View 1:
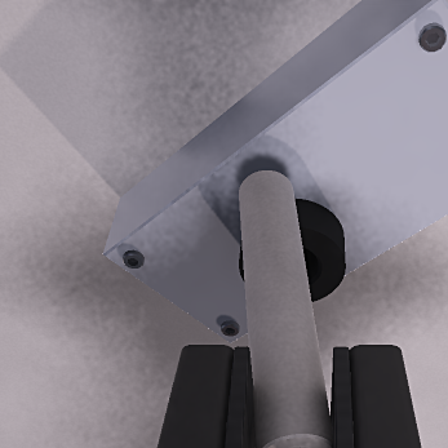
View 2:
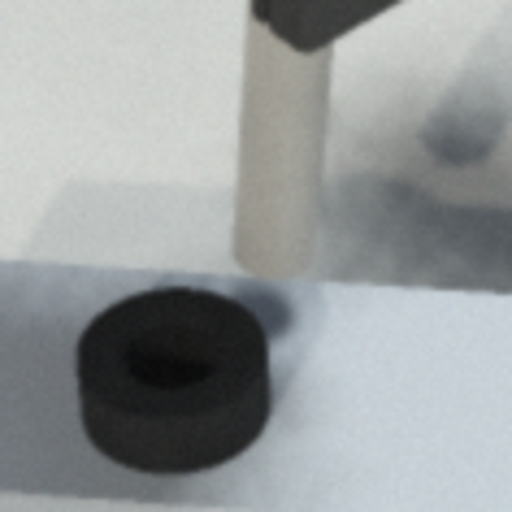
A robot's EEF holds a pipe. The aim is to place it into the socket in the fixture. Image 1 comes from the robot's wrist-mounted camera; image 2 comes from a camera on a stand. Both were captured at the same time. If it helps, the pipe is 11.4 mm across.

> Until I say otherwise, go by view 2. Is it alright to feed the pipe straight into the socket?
Not yet. Tilt the pipe's rear end 5° to the left and 4° further from the camera, pivoting on its tip. Shift the pipe 14.5 mm to the left and 17.3 mm nearer to the camera. Then guide it straight in.
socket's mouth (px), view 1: (292, 267)
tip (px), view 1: (266, 193)
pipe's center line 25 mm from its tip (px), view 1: (275, 273)
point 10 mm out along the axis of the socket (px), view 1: (291, 298)
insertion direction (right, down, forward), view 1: [-0.01, -0.73, 0.69]
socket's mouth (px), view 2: (171, 352)
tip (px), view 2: (274, 249)
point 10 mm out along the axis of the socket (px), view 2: (166, 295)
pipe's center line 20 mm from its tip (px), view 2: (282, 141)
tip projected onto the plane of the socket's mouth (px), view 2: (275, 254)
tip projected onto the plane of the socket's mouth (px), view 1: (266, 191)
